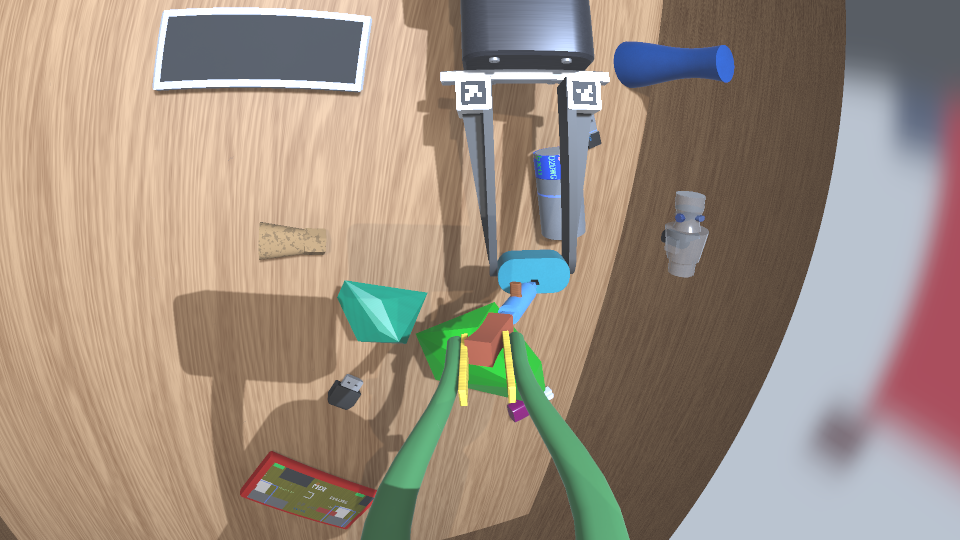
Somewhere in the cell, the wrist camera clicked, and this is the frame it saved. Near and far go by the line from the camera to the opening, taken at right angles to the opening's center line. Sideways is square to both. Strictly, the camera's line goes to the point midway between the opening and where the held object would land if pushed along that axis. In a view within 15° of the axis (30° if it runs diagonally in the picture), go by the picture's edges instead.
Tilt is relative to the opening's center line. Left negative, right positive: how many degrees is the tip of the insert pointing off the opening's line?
21°
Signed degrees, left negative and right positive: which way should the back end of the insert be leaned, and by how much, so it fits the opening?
+21°
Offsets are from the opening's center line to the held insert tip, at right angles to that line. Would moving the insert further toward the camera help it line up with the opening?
No
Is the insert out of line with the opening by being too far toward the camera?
Yes
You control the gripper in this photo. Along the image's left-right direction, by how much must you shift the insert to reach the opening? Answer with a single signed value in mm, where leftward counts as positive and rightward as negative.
-1 mm
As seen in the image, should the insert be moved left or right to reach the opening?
Right
